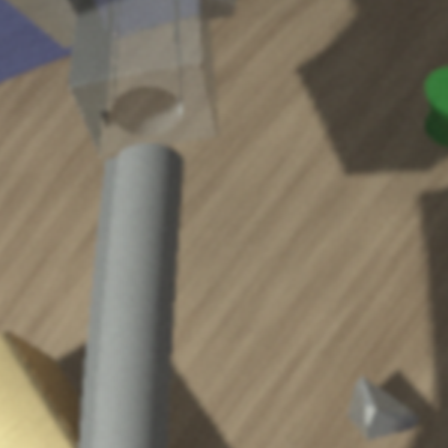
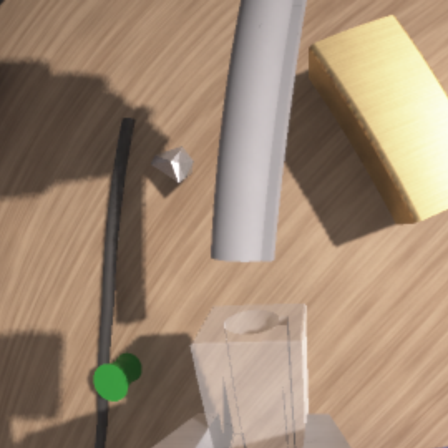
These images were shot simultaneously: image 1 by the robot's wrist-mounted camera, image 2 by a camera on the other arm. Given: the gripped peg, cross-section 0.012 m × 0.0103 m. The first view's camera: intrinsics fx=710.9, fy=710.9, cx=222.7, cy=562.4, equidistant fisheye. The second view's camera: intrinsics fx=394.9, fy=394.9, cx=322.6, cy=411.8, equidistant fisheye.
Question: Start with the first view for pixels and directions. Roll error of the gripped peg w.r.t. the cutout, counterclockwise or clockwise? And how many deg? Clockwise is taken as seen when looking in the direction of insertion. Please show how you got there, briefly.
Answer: Across its tip, its midline runs from (112, 162) to (189, 161)
Matched to the cutout, that would run from (113, 164) to (189, 158)
So it's rolled about 8° clockwise
Answer: Clockwise, 8°
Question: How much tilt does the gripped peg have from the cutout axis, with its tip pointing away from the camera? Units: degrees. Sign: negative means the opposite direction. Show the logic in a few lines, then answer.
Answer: If it were straight, the gripped peg would be seen about 46° from end-on
It's seen about 57° from end-on
Its tail end leans 57 - 46 = 11° away from the camera, so its tip points toward the camera
Answer: -11
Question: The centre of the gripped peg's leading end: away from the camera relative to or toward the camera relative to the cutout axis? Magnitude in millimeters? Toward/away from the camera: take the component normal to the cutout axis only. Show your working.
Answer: The first view: tip at (150, 161), cutout at (146, 111)
The second view: tip at (237, 257), cutout at (251, 321)
Let g be the gap along the axis, d the offset away from the first view's camera, and s the offset to the right in the first view
s ≈ 0.7 mm
In the first view it looks 8.0 mm out along the axis: 0.66 g + 0.75 d = 8.0
In the second view it looks 12.5 mm out along the axis: 0.9 g + 0.39 d + 0.18 s = 12.5
Solving: g = 14.8 mm, d = -2.3 mm
Answer: Toward, 2.3 mm
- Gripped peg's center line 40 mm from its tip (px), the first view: (132, 406)
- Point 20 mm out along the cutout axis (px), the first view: (146, 195)
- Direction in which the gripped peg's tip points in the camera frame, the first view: [0.04, -1.00, 0.02]
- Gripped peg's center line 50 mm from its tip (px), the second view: (266, 14)
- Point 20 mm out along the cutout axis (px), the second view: (243, 228)
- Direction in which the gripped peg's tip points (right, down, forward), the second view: [-0.11, 0.87, 0.48]
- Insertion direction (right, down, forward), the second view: [0.00, 0.78, 0.63]
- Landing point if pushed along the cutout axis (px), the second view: (244, 325)
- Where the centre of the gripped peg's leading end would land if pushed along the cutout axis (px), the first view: (151, 102)
